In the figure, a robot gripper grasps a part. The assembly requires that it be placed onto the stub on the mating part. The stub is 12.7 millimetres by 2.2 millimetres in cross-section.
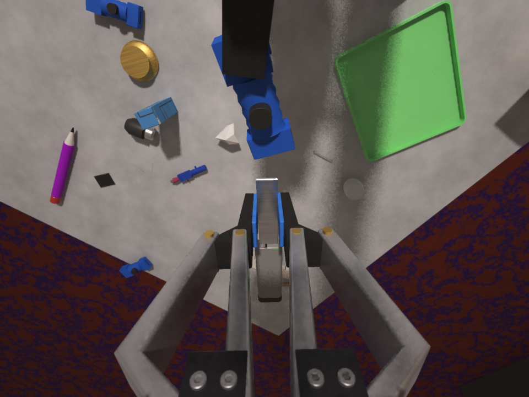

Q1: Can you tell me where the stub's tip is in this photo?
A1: (266, 178)

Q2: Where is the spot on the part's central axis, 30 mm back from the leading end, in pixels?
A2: (257, 97)

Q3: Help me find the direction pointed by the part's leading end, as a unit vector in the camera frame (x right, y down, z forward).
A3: [0.29, 0.70, 0.66]

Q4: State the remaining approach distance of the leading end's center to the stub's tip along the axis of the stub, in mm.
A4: 17.3 mm

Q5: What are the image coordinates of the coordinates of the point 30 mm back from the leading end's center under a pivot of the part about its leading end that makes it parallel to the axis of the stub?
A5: (273, 92)

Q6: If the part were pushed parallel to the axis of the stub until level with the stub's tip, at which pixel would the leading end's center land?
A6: (274, 175)

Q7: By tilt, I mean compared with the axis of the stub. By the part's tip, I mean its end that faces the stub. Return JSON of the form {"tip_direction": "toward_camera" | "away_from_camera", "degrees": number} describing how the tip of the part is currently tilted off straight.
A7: {"tip_direction": "away_from_camera", "degrees": 6.9}

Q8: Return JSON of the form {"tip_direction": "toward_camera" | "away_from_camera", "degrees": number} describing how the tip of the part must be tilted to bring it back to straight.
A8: {"tip_direction": "toward_camera", "degrees": 6.9}

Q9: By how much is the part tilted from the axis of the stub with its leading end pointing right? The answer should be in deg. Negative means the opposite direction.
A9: 15.0

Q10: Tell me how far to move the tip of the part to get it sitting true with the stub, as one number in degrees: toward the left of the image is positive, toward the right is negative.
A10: 15.0°

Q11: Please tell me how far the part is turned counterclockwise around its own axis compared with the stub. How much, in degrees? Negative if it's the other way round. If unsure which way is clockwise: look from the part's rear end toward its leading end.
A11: 0.0

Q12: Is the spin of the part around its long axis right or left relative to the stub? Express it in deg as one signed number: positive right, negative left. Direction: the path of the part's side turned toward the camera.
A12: 0.0

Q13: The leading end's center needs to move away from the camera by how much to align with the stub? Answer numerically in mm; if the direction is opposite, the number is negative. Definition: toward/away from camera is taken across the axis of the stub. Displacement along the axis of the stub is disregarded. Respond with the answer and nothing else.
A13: -3.0

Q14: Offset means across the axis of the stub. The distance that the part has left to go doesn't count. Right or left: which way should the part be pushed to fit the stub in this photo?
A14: It should be pushed to the left.

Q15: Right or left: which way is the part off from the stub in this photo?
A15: It's off to the right.
